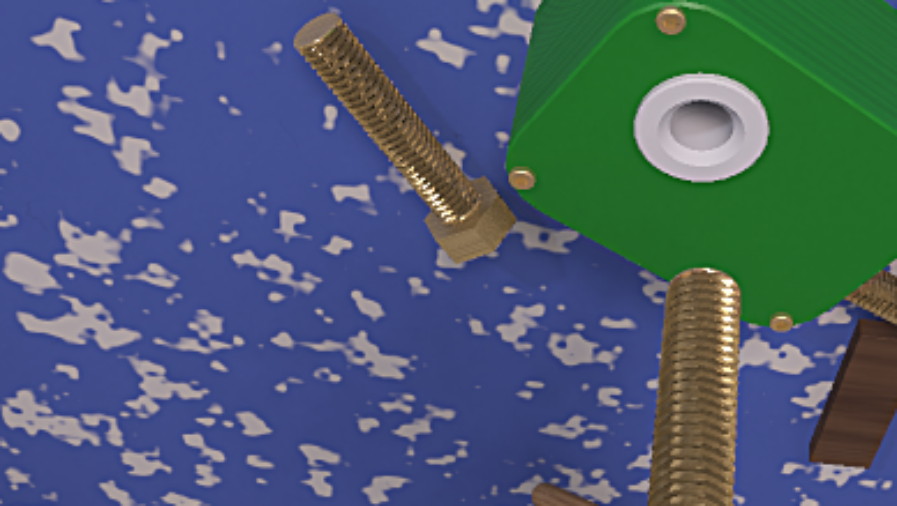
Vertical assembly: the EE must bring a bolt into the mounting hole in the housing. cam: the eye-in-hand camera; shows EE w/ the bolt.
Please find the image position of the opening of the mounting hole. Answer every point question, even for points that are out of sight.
[701, 133]
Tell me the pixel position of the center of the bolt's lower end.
[703, 292]
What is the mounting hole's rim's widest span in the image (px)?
65
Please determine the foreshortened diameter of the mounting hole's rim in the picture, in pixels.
50
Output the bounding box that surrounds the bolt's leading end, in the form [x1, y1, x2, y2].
[667, 266, 740, 316]
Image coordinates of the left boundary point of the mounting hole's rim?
[668, 132]
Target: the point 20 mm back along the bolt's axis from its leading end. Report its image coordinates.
[696, 412]
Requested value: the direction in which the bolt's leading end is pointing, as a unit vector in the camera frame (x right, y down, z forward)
[0.03, -0.68, 0.73]
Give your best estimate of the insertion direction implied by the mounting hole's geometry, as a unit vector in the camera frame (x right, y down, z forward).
[0.00, -0.70, 0.72]
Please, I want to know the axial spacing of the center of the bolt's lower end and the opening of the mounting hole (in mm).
40
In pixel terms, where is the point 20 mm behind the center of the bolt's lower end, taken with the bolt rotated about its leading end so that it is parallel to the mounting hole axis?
[701, 414]
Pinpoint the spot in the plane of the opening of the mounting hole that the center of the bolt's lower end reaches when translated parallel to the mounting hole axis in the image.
[708, 101]
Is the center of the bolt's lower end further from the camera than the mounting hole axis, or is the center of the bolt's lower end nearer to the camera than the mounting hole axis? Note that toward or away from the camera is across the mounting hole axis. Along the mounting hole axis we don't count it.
nearer
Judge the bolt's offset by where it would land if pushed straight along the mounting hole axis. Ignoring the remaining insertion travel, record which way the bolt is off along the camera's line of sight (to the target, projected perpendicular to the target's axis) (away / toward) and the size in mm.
Toward, 7 mm
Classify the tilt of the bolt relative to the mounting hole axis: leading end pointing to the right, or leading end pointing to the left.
right
